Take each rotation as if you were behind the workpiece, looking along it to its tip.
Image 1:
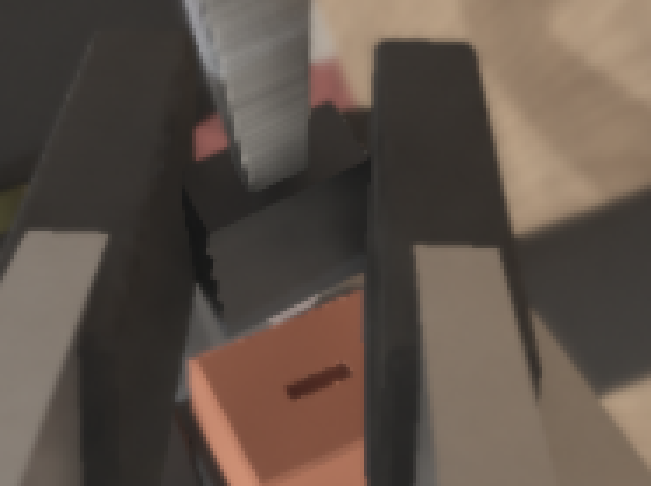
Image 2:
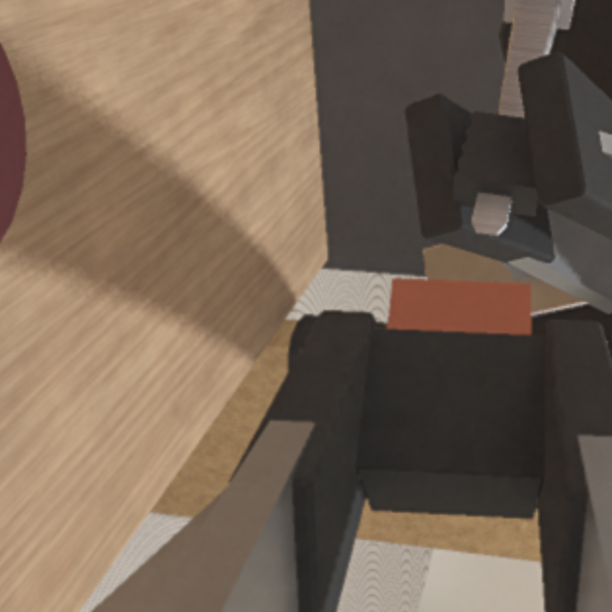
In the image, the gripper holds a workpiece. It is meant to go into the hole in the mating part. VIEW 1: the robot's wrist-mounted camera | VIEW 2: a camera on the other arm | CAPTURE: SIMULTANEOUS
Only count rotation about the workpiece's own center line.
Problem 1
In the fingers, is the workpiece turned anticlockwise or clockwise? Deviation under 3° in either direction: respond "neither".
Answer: anticlockwise
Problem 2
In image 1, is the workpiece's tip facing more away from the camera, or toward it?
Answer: away
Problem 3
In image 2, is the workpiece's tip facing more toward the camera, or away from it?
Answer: toward
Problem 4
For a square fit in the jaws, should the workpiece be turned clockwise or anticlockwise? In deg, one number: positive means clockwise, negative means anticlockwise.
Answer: 29.1
